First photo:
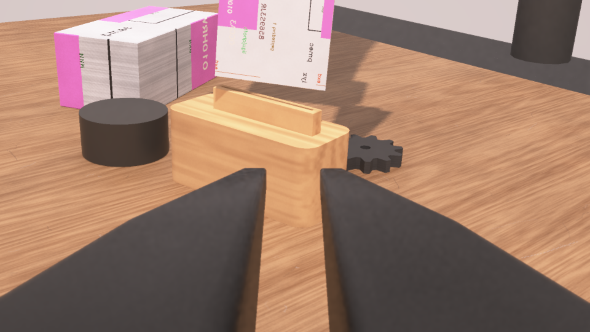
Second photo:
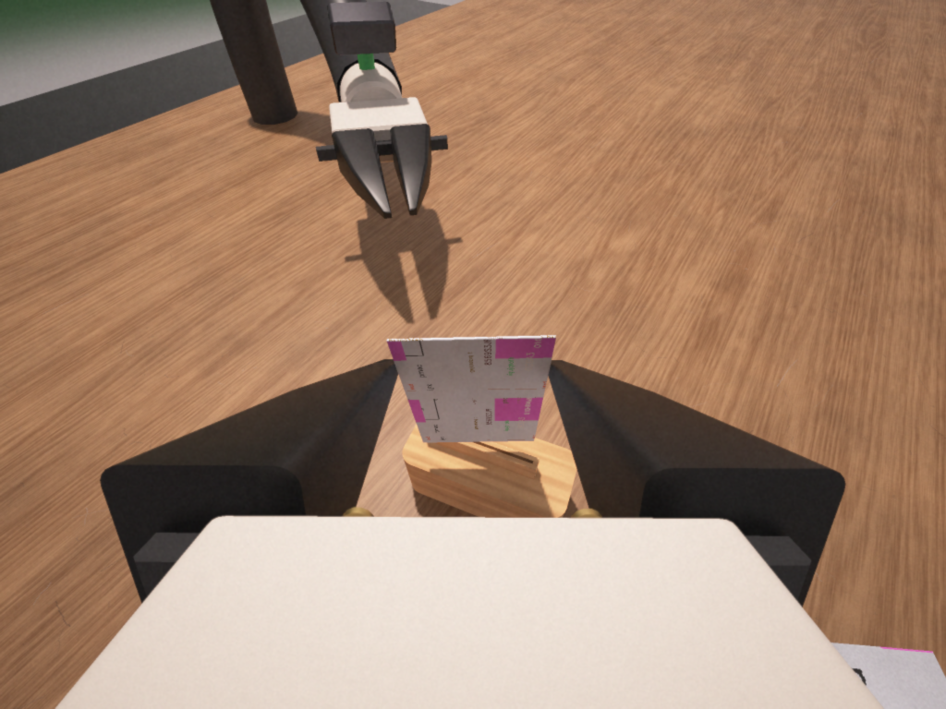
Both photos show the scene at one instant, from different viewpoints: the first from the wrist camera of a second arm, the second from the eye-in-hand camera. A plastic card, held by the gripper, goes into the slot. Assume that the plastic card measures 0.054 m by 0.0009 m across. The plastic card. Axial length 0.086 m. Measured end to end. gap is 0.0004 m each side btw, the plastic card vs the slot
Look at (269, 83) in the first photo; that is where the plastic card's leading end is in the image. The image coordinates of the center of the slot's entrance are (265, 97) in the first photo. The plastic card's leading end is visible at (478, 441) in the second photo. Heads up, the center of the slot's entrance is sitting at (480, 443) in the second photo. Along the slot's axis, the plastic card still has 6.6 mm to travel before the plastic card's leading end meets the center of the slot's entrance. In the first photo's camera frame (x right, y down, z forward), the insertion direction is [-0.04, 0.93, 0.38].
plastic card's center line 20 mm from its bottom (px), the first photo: (272, 40)
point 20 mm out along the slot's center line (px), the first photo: (266, 55)
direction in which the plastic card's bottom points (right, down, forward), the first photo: [-0.09, 0.95, 0.29]
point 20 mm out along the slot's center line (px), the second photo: (480, 423)
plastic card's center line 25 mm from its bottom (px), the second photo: (476, 419)
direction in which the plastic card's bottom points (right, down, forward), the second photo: [0.04, 0.55, 0.83]
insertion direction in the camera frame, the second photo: [0.01, 0.63, 0.78]
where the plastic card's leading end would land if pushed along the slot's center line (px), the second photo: (478, 447)
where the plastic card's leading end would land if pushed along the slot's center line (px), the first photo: (268, 96)

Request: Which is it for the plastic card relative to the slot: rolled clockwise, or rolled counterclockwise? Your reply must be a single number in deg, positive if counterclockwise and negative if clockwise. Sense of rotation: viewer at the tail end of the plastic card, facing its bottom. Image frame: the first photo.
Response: 22

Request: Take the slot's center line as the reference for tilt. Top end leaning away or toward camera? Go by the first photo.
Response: away

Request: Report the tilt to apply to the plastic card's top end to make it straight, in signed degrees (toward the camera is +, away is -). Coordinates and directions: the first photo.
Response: +5°

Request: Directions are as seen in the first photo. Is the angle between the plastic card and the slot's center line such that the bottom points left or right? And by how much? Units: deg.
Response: 3° left

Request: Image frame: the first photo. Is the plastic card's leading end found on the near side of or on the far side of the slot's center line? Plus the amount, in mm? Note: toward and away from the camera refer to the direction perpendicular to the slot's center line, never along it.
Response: 1.6 mm to the far side

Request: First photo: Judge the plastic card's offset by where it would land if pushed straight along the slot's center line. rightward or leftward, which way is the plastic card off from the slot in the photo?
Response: rightward
